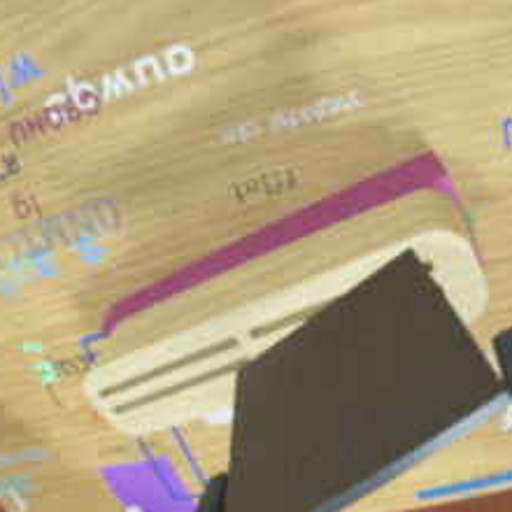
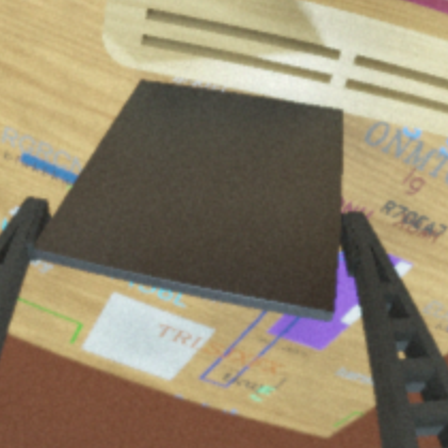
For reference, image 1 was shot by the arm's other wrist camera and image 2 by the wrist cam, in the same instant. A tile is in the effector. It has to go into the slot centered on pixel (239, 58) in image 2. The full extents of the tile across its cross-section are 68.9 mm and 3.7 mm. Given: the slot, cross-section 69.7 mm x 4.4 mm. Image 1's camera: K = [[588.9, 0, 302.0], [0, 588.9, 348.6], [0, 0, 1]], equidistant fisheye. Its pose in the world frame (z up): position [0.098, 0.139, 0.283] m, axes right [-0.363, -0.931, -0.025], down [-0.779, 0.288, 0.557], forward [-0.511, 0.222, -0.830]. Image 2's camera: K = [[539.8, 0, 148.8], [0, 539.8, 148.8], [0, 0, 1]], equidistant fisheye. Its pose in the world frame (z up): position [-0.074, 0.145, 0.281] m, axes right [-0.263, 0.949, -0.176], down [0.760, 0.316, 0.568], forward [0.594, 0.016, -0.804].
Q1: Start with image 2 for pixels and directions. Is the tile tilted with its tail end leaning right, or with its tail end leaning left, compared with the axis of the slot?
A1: Left
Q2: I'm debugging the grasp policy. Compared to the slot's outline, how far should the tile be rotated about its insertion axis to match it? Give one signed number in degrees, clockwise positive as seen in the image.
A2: 10°
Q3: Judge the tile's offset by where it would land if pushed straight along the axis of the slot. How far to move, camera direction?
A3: 6.2 mm toward the camera.
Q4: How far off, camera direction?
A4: 6.2 mm too far from the camera.
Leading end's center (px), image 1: (323, 314)
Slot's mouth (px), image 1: (337, 301)
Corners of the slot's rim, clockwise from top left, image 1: (247, 331), (430, 259), (435, 270), (253, 340)
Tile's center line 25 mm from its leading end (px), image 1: (331, 352)
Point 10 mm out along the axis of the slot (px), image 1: (335, 317)
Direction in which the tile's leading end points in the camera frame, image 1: [-0.06, -0.47, 0.88]
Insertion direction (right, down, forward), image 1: [0.10, -0.59, 0.81]
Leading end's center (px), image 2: (240, 97)
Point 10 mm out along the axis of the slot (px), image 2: (240, 72)
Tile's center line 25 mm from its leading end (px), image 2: (226, 139)
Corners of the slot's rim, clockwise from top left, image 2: (142, 33), (333, 74), (329, 84), (140, 45)
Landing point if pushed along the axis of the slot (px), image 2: (237, 74)
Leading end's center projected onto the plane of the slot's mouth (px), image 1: (326, 288)
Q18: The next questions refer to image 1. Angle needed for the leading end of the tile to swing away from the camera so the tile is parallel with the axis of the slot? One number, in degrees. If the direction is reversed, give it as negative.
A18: -8
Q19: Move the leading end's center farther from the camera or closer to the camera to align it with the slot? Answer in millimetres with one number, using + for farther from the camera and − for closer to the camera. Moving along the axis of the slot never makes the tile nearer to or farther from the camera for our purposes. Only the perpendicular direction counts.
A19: 4.7
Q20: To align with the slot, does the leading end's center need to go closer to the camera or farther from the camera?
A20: Farther
